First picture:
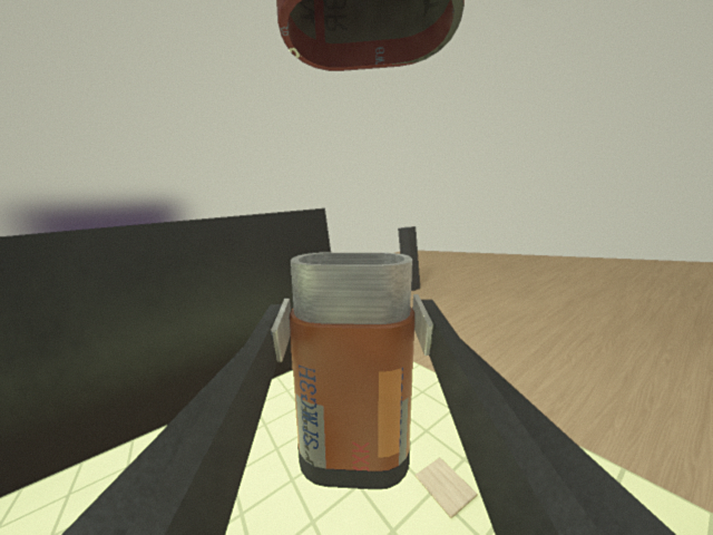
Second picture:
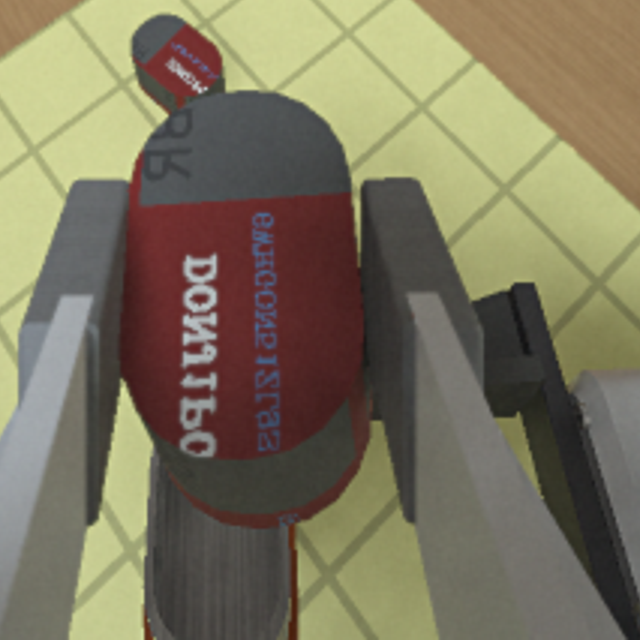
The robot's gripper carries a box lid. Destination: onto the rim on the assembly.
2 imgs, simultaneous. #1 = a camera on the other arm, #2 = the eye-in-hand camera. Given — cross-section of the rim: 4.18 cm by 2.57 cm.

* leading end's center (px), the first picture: (369, 33)
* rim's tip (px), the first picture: (351, 258)
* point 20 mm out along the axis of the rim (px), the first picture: (350, 199)
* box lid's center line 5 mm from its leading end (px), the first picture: (368, 12)
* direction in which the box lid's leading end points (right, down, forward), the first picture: [0.04, 0.99, 0.12]
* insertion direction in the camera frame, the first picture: [0.01, 0.98, 0.21]
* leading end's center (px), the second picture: (261, 338)
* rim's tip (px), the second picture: (217, 522)
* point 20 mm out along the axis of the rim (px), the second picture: (212, 484)
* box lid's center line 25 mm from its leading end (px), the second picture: (242, 265)
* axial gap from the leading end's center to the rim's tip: 62.4 mm
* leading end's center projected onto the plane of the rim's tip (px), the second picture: (266, 480)
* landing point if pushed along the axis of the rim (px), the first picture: (369, 263)
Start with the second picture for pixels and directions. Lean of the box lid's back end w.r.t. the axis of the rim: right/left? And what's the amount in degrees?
left, 5°
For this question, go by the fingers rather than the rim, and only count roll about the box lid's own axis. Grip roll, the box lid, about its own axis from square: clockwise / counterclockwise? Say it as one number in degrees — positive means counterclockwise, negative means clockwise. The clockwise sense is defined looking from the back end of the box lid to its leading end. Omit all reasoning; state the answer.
0
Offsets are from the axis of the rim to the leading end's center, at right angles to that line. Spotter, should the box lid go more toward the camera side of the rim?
Yes
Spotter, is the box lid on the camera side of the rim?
No
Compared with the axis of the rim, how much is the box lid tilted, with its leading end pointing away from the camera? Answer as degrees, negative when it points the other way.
1
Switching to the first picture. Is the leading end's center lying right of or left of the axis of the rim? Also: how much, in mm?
right, 5.8 mm
